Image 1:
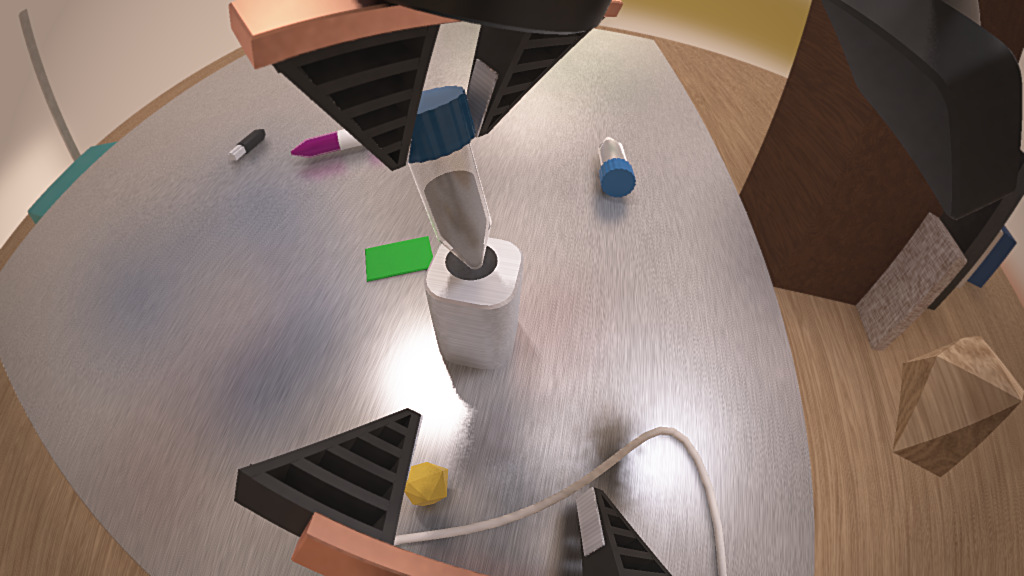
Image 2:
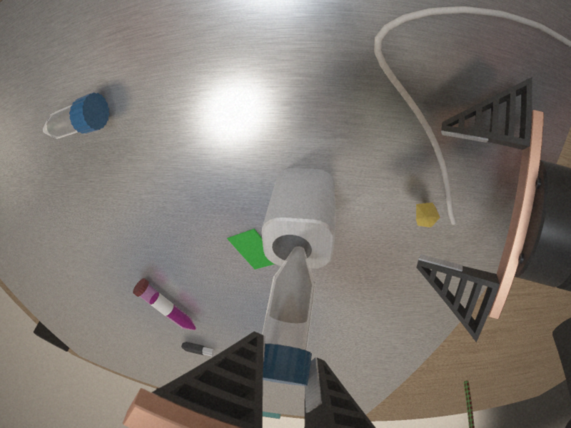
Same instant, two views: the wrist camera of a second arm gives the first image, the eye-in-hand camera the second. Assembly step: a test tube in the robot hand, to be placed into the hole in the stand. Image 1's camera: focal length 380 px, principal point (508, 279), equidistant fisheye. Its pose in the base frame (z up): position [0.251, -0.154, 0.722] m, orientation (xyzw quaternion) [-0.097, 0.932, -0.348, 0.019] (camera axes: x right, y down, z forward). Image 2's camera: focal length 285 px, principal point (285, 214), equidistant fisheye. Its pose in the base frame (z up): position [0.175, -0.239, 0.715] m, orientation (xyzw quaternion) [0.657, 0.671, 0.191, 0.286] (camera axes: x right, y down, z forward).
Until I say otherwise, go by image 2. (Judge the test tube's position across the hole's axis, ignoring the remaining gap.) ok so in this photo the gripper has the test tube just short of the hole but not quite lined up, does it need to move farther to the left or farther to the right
farther to the left
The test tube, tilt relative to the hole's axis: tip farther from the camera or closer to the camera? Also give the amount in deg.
14° closer
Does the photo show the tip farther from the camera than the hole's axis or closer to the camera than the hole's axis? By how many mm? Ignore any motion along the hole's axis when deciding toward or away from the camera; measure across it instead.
3 mm closer
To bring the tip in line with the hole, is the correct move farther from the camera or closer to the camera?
farther
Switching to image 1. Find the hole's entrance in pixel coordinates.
(471, 260)
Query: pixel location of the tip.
(476, 264)
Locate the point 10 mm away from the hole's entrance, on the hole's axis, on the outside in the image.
(470, 241)
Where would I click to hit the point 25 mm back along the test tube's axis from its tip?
(458, 211)
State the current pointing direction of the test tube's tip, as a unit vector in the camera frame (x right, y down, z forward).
[0.19, 0.70, 0.69]
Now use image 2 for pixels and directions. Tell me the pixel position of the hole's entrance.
(291, 249)
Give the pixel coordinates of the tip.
(299, 248)
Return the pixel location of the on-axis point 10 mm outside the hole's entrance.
(289, 263)
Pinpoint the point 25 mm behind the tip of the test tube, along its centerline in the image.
(291, 295)
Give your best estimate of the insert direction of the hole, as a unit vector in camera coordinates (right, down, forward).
[0.13, -0.63, 0.76]
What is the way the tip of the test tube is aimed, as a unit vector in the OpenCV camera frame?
[0.16, -0.79, 0.59]
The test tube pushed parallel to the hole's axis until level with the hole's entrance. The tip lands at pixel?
(299, 245)
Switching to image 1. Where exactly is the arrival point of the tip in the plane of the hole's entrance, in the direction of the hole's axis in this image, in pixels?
(476, 269)
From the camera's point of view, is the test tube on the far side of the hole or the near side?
The near side
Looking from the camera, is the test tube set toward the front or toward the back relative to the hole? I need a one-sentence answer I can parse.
It is set toward the front.
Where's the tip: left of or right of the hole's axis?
right
